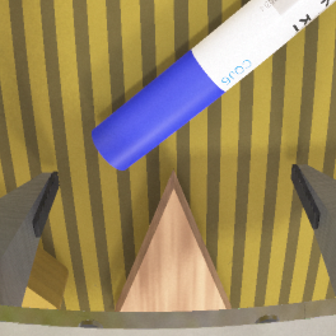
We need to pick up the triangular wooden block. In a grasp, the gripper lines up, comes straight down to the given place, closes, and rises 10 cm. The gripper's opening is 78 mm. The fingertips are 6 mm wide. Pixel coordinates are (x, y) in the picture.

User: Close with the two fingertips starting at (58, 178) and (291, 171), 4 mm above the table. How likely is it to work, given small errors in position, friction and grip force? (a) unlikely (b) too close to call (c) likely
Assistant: c
